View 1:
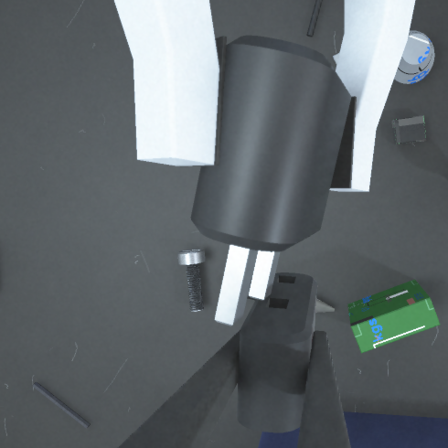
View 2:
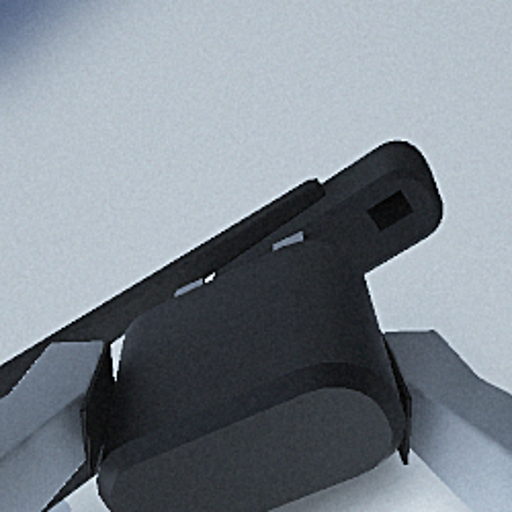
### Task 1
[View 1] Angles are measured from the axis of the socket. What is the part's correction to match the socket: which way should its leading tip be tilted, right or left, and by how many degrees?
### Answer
Right, 9 degrees
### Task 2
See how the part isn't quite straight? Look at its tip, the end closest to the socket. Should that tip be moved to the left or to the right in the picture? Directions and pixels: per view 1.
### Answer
Right
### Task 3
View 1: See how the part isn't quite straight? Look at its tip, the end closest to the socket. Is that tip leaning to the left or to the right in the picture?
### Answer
Left
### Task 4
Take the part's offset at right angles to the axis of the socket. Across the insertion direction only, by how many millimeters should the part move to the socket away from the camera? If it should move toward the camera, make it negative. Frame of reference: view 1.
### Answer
+18 mm
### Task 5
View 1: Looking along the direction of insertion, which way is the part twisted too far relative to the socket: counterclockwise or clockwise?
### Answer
clockwise
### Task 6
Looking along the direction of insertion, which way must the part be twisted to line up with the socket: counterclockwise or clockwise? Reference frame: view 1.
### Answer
counterclockwise
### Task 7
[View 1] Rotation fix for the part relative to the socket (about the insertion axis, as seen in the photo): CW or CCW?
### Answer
CCW
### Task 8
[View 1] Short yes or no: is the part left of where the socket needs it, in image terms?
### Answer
Yes
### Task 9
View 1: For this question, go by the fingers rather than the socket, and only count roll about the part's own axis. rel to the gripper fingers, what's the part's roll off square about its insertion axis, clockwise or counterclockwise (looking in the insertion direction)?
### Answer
counterclockwise
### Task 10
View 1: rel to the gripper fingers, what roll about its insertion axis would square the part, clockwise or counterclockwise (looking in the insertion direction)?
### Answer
clockwise
